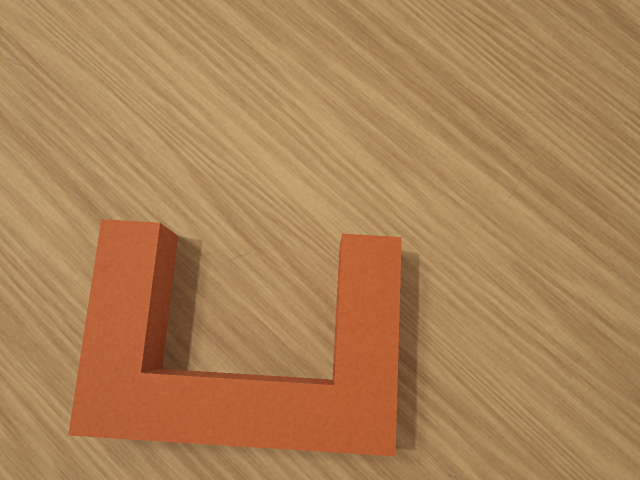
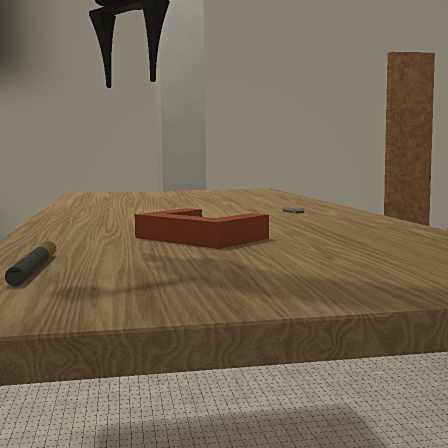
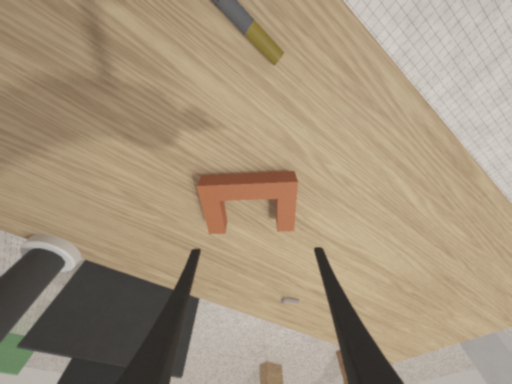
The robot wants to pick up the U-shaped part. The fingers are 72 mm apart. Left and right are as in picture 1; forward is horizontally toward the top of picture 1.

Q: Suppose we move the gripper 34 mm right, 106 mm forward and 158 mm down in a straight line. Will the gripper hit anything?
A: Yes
